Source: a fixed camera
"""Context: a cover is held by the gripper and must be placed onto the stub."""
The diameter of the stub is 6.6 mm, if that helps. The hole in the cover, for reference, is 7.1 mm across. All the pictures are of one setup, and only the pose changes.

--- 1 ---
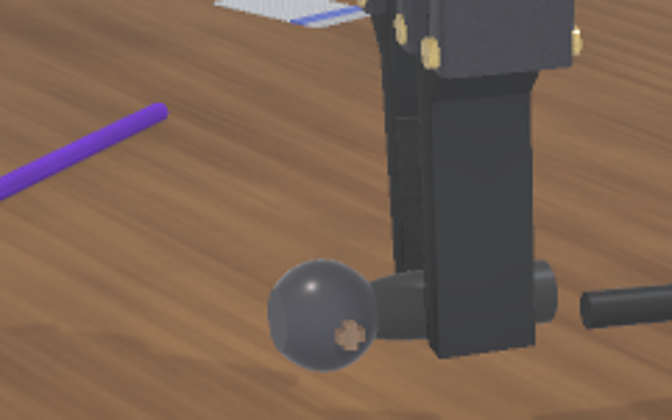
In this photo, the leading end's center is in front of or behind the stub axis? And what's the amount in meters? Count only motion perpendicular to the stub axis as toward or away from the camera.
0.0045 m in front
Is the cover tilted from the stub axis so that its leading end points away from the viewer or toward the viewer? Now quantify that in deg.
5° away
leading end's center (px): [546, 290]
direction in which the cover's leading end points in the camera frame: [0.85, -0.11, 0.52]

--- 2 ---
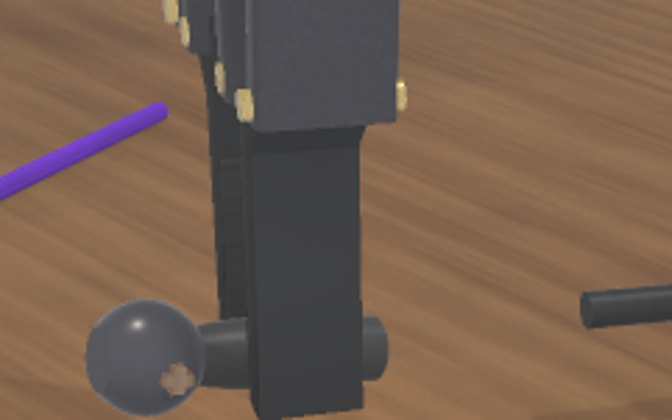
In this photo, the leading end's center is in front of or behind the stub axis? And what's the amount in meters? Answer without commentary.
0.0029 m in front
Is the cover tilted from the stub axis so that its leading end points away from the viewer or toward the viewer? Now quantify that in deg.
14° away
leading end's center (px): [374, 348]
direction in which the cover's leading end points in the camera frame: [0.76, -0.03, 0.64]

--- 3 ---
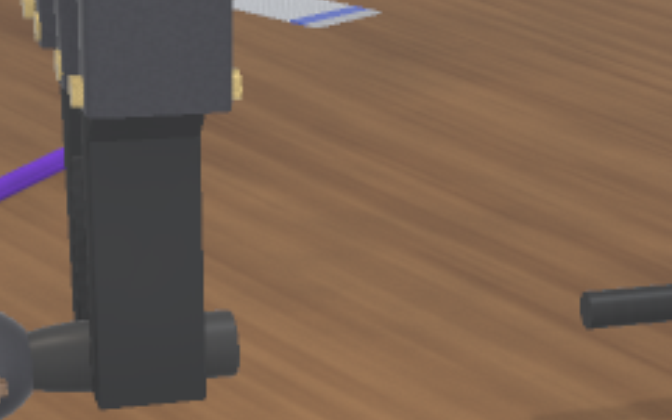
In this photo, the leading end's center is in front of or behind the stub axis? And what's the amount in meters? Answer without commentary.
0.0000 m
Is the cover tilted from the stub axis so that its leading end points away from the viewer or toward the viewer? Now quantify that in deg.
0°
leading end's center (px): [233, 342]
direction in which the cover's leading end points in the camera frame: [0.90, -0.09, 0.43]

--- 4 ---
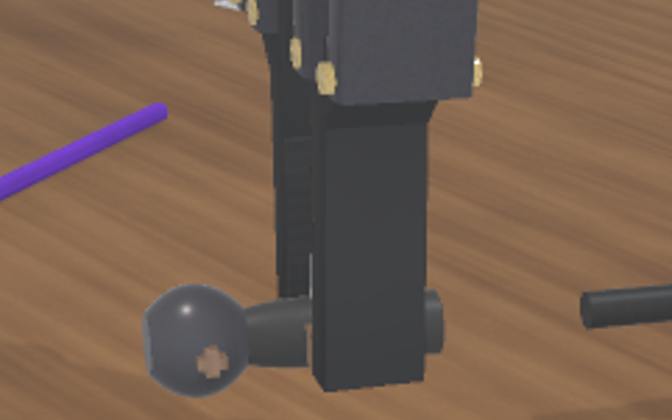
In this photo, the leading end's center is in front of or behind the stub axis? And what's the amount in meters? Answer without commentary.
0.0057 m in front
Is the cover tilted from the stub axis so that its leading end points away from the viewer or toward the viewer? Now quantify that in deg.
2° toward
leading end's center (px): [437, 321]
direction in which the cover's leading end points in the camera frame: [0.91, -0.08, 0.41]
